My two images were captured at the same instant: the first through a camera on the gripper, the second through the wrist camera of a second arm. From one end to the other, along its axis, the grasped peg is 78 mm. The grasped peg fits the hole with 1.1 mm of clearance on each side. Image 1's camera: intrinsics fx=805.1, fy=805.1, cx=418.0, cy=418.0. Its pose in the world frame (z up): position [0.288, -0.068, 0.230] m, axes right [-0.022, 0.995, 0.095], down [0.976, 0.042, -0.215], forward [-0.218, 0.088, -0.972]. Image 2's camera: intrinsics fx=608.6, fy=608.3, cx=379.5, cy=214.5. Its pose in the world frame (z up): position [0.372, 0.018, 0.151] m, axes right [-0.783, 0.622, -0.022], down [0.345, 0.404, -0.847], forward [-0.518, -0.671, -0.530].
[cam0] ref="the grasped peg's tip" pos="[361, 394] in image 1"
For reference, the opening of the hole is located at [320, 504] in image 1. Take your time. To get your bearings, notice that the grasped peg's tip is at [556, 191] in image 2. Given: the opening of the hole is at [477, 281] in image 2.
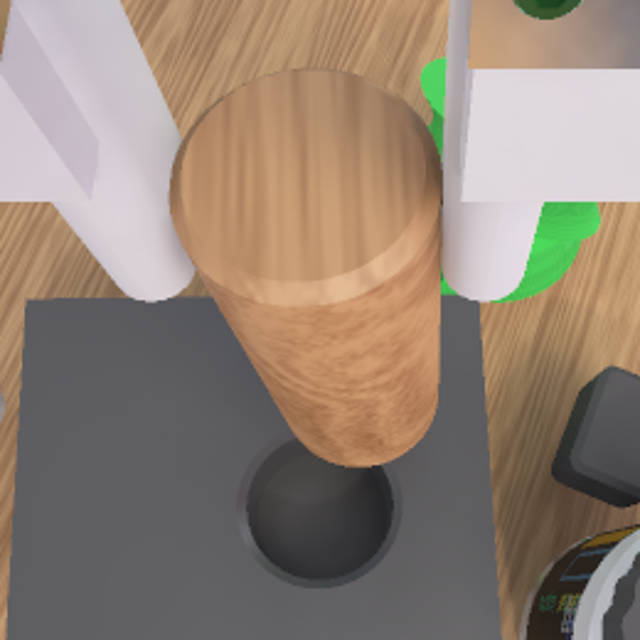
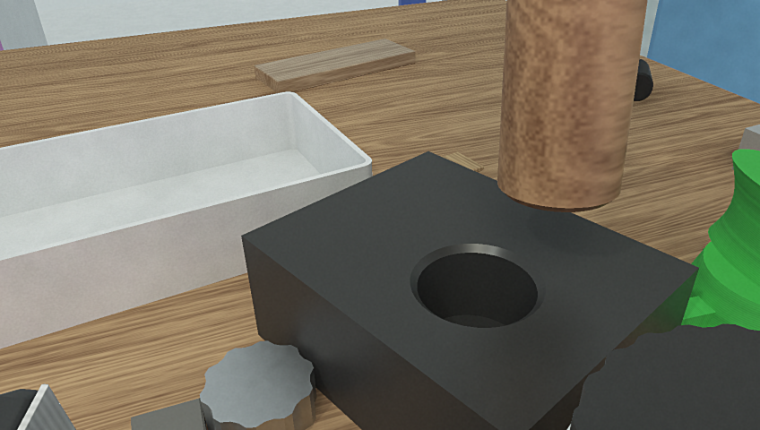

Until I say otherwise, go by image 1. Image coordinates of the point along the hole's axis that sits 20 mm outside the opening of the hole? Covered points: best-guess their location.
[318, 494]
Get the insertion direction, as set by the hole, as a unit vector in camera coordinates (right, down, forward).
[-0.10, 0.21, 0.97]
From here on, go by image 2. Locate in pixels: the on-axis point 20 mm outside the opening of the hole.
[481, 222]
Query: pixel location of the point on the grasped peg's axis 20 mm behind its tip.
[563, 119]
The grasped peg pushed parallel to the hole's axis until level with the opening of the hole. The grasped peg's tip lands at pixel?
[545, 267]
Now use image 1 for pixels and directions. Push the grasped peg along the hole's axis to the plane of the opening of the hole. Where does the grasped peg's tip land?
[358, 420]
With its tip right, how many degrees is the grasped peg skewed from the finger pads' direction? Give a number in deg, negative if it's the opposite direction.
1
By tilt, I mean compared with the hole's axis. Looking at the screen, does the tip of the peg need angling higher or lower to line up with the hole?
Higher
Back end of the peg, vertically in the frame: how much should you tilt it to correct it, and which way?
5°, down
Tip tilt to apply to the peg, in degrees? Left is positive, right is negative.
+6°
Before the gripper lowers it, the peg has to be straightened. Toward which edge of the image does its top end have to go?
Right
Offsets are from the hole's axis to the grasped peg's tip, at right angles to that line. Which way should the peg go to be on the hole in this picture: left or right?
left
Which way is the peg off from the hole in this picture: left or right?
right
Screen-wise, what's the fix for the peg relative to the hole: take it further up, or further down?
Take it further down on the screen.
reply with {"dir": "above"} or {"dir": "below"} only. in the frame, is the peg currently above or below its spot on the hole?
{"dir": "above"}
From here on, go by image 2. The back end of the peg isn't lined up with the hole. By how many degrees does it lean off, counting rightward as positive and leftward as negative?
-2°
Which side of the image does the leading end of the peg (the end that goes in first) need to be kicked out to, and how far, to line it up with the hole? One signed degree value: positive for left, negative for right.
2°
